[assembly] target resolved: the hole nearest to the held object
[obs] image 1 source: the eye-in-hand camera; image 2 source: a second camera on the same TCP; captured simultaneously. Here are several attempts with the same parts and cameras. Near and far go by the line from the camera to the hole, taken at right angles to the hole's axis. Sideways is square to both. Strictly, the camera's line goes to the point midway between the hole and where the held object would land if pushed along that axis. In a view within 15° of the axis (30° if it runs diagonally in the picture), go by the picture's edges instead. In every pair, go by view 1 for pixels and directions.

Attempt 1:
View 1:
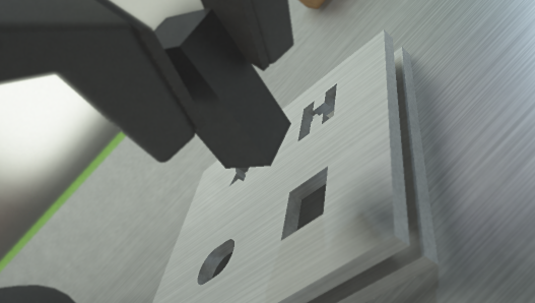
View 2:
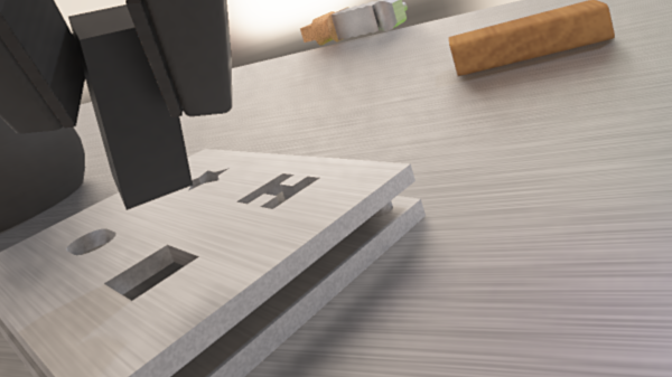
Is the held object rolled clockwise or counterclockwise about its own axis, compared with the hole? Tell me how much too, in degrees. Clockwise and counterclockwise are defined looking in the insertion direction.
15.4° clockwise

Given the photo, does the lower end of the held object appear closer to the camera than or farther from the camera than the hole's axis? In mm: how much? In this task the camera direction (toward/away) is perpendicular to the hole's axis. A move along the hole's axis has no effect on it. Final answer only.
2.6 mm farther

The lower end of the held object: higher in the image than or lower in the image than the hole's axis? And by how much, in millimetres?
4.1 mm higher

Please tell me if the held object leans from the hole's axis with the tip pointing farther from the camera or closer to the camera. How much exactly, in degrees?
16.7° farther

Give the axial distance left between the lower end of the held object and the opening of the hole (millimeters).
13.7

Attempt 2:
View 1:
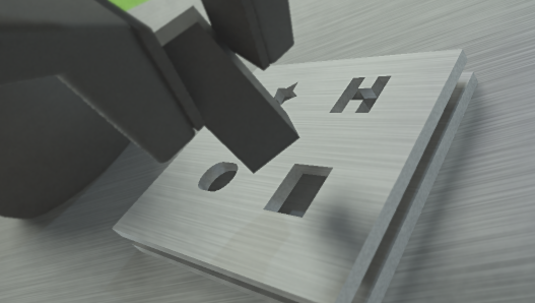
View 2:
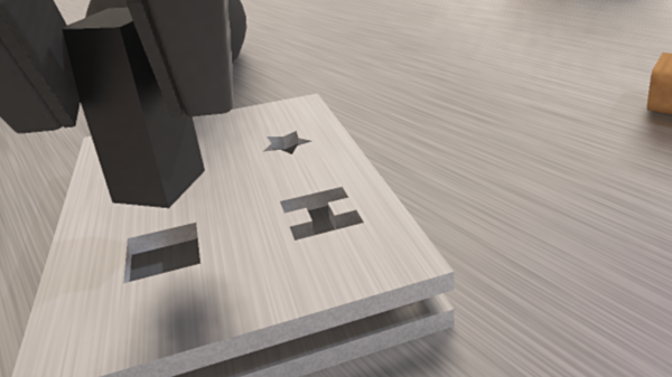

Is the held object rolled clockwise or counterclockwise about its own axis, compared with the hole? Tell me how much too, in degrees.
35.0° clockwise

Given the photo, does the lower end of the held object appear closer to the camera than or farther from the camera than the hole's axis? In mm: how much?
0.3 mm farther

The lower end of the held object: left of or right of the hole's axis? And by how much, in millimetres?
1.8 mm right

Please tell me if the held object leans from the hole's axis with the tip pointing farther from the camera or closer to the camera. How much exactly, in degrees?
1.0° farther

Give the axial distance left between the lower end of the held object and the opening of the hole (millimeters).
12.1

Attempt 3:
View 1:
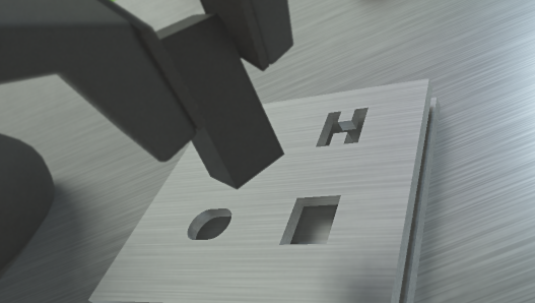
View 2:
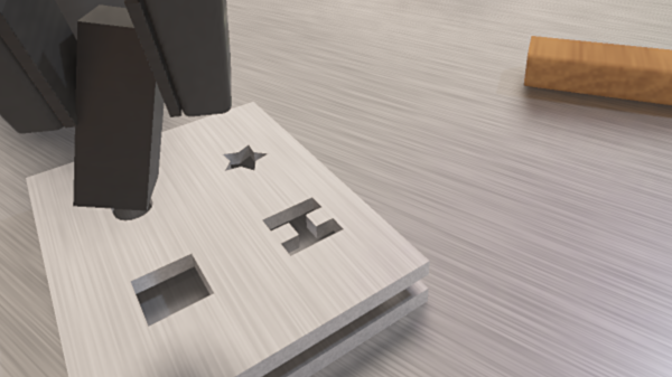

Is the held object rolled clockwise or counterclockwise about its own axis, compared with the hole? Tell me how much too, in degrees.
25.8° clockwise

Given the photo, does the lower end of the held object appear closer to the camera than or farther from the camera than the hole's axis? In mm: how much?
3.1 mm closer

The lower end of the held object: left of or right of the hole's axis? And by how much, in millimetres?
2.9 mm left

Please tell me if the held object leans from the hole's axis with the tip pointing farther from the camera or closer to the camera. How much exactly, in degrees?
10.1° closer

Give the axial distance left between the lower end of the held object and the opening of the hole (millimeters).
24.2
